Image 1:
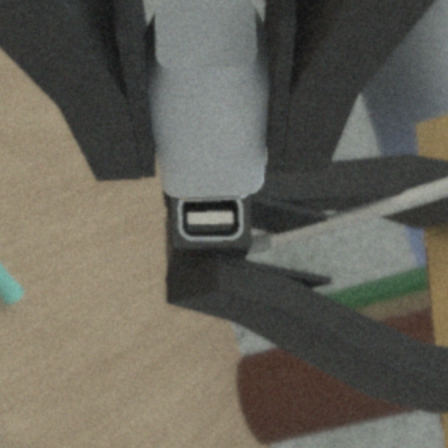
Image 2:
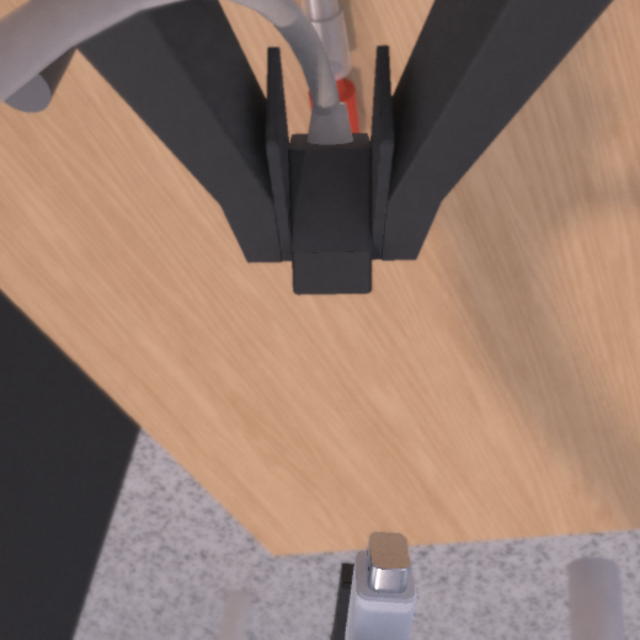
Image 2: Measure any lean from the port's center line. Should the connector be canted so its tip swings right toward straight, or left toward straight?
Left
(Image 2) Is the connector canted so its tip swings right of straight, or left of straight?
Right
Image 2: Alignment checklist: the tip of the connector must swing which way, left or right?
left
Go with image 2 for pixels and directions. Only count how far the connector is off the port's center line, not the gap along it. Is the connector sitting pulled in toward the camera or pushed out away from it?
Pushed out away from the camera, 5.0 mm.
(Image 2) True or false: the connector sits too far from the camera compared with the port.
True
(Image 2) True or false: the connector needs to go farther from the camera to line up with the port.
False
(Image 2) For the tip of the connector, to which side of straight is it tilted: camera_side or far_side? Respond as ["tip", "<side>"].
["tip", "camera_side"]
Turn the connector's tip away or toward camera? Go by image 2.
away
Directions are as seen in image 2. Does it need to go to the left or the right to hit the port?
left
